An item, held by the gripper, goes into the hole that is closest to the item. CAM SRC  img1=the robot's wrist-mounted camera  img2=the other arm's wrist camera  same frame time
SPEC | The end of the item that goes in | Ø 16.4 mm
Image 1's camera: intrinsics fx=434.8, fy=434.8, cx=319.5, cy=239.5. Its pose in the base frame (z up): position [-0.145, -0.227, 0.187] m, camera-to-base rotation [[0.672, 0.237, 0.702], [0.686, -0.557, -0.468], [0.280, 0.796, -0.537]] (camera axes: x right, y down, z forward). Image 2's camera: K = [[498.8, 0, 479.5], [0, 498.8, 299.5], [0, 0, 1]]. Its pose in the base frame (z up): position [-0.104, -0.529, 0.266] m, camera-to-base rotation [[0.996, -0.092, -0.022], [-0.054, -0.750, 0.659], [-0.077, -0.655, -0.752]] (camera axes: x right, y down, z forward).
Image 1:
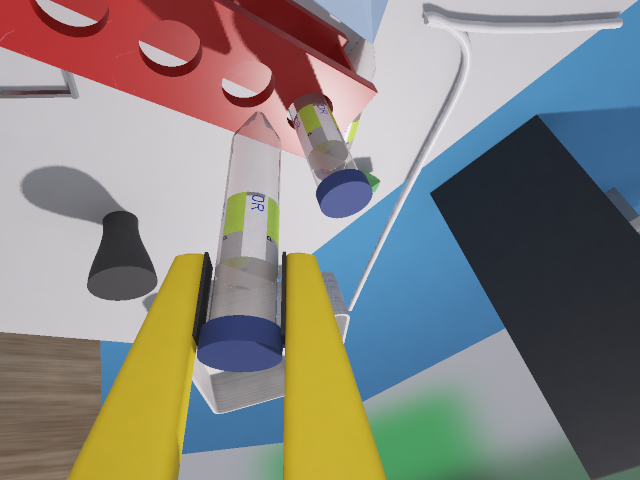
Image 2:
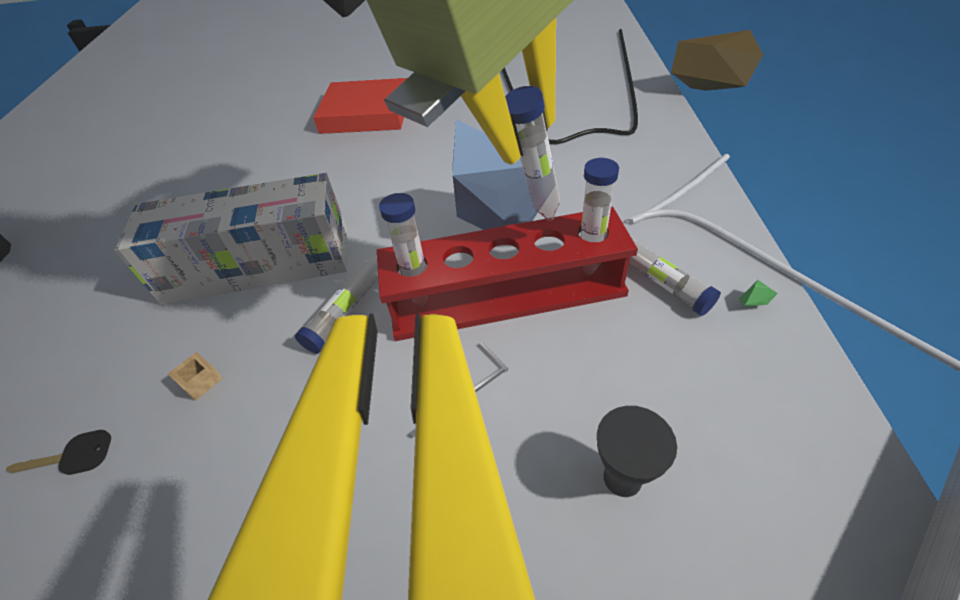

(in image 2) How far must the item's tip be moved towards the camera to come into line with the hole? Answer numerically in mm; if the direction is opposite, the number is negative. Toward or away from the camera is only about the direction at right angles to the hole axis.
0

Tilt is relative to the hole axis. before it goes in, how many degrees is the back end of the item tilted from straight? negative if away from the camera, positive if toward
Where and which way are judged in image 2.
+11°

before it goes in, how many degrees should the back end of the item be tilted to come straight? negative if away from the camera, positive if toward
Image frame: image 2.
-11°

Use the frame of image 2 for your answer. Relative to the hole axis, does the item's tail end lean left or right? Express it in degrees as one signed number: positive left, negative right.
10

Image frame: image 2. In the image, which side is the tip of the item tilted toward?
Right
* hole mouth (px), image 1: x=248, y=85
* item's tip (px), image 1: x=258, y=116
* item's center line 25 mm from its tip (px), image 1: x=255, y=166
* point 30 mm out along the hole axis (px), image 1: x=265, y=139
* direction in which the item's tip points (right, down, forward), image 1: [-0.03, -0.81, 0.59]
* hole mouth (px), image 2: x=549, y=239
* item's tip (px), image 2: x=550, y=218
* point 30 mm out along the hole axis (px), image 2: x=550, y=202
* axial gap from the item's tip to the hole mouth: 18 mm
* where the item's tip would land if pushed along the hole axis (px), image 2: x=549, y=239
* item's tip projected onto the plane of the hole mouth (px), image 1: x=249, y=85

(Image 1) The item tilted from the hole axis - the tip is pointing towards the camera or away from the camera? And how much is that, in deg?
4° away

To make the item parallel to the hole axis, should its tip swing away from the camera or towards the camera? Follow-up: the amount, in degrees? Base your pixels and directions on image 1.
4° towards
